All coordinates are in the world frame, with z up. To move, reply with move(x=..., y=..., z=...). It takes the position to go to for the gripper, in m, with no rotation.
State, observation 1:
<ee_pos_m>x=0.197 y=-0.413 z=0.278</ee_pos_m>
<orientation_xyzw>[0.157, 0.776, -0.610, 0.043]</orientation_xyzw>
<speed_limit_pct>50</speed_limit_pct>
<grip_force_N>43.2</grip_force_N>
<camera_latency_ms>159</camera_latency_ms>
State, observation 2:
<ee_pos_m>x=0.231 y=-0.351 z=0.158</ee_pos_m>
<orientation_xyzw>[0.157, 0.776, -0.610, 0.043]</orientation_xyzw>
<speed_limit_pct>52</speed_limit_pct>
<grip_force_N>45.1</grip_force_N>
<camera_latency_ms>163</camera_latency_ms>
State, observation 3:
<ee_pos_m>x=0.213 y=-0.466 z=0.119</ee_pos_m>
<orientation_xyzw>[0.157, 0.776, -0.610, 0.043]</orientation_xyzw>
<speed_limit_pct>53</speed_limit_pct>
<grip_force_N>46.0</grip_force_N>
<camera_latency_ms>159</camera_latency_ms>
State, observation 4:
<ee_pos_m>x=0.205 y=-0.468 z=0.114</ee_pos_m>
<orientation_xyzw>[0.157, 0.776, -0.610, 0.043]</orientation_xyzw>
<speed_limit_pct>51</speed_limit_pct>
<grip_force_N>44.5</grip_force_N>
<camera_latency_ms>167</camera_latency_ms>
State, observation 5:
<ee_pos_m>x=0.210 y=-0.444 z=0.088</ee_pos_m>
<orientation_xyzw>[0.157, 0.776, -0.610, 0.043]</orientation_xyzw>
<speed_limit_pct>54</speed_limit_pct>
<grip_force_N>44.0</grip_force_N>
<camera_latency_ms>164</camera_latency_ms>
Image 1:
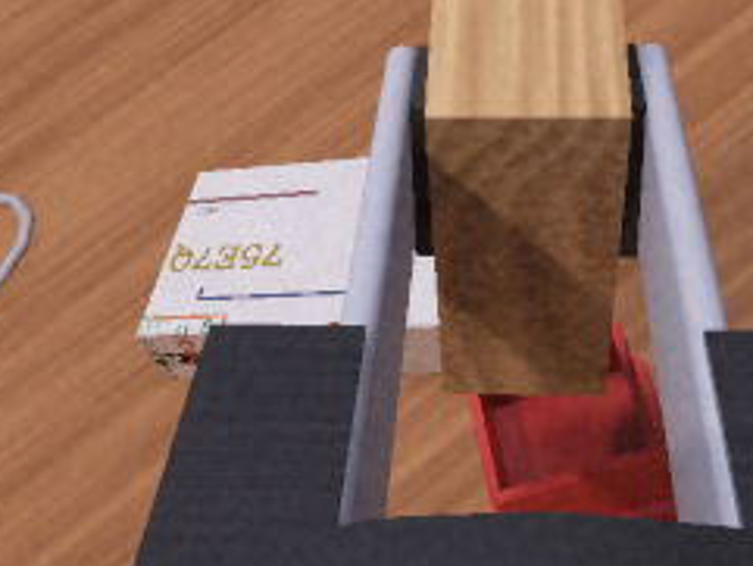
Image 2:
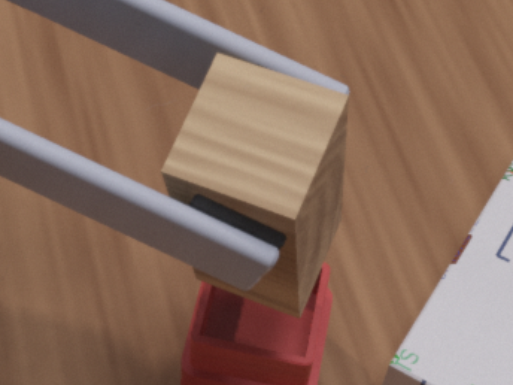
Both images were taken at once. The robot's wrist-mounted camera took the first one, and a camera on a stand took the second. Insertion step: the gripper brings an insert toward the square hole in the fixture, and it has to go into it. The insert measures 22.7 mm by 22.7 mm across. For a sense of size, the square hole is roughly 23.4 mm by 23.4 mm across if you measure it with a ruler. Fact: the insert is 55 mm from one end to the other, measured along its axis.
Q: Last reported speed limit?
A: 54%
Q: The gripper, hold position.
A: move(x=0.210, y=-0.444, z=0.088)
